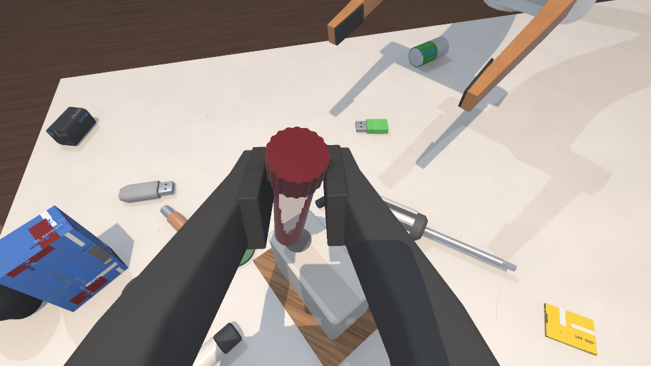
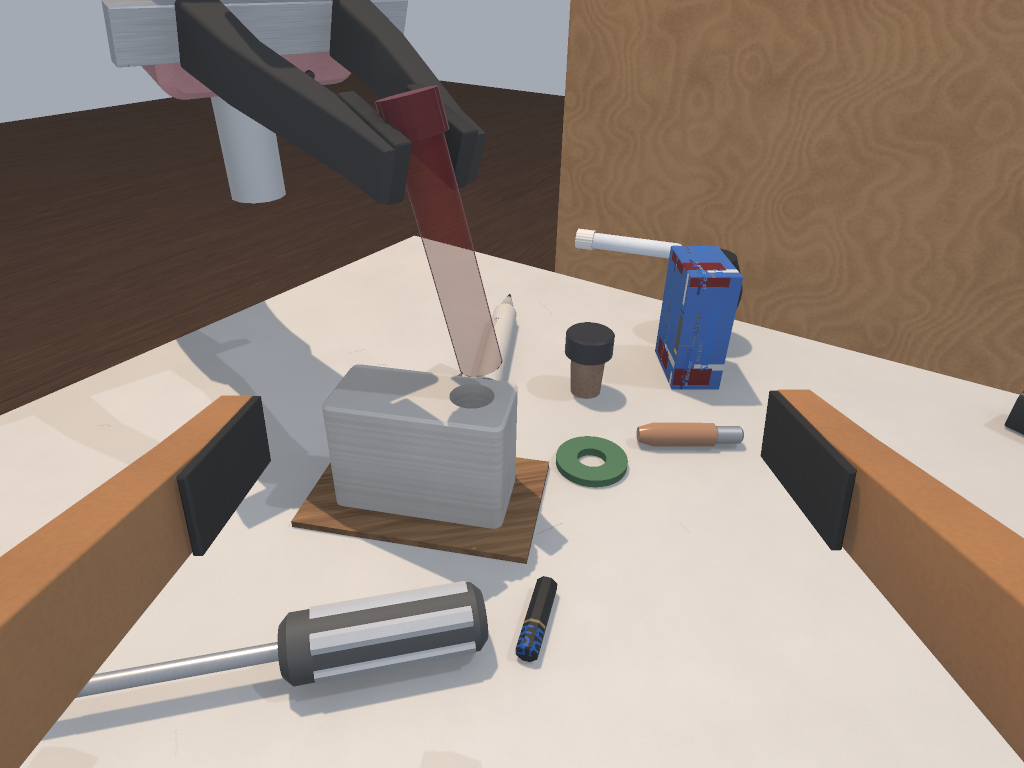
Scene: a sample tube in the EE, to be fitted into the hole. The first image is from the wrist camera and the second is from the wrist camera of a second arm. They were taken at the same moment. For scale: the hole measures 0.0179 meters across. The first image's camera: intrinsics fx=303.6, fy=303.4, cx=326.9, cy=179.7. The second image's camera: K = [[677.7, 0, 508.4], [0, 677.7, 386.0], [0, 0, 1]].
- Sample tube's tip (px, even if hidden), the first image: [288, 232]
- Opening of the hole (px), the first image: [298, 239]
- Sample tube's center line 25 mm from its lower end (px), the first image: [289, 221]
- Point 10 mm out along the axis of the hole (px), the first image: [297, 232]
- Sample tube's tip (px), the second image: [481, 367]
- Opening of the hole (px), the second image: [471, 395]
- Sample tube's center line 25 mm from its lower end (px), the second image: [465, 309]
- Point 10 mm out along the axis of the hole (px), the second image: [471, 374]
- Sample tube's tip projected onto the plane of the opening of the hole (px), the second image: [481, 390]
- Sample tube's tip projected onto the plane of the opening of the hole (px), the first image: [289, 240]

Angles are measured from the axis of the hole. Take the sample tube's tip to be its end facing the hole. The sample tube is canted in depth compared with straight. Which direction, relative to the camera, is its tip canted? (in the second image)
Toward the camera

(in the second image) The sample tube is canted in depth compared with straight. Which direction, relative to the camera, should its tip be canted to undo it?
Away from the camera

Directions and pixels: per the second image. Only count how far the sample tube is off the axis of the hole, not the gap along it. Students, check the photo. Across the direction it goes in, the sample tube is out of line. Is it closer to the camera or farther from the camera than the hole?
Farther

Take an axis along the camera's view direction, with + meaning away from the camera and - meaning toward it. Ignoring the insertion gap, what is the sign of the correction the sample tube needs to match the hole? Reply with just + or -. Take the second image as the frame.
-
